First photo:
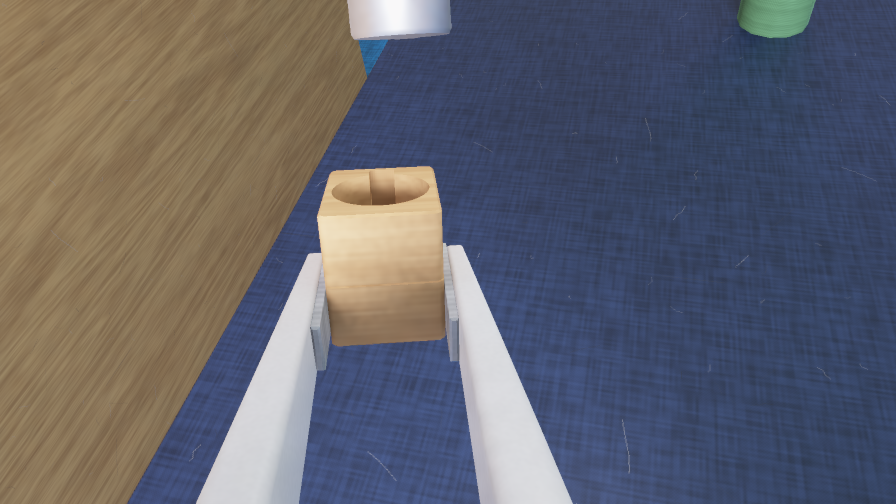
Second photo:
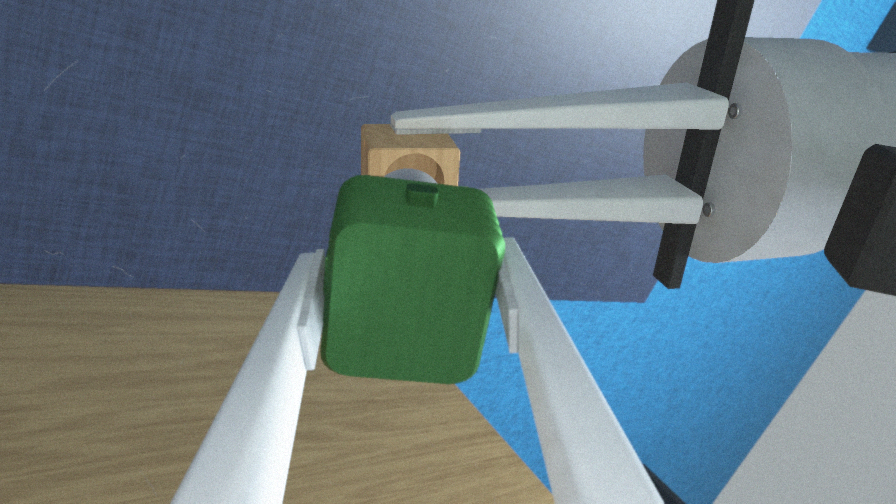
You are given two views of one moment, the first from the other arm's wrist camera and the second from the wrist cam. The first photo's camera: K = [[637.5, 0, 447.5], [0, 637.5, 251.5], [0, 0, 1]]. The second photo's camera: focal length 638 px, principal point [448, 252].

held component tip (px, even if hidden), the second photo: [407, 200]

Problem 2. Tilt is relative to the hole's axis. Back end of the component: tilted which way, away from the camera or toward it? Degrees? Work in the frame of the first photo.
Away from the camera, 8°

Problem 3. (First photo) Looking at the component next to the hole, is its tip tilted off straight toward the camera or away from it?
Its tip is tilted off toward the camera.
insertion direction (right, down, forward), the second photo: [-0.20, -0.45, 0.87]

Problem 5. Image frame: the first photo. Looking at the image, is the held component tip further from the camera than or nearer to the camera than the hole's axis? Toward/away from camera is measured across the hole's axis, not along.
further
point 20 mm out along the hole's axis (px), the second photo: [426, 212]
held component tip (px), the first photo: [401, 36]
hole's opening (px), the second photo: [414, 183]
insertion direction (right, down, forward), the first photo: [0.03, 0.91, 0.41]

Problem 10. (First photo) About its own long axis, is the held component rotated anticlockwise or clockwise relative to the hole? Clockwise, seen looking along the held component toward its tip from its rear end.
clockwise

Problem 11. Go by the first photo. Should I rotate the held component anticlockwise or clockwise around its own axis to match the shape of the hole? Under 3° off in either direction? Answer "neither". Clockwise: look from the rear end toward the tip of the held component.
anticlockwise
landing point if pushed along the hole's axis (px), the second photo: [394, 165]
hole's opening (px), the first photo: [380, 188]

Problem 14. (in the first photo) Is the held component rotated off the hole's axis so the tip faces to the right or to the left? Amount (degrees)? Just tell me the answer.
right, 1°

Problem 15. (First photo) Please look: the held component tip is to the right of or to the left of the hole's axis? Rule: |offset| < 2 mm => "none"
right

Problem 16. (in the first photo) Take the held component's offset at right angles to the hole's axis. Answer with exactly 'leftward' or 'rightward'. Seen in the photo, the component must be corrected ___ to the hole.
leftward
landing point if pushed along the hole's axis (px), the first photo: [409, 177]
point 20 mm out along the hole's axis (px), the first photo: [372, 71]
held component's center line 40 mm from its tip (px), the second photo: [409, 290]
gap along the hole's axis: 25 mm
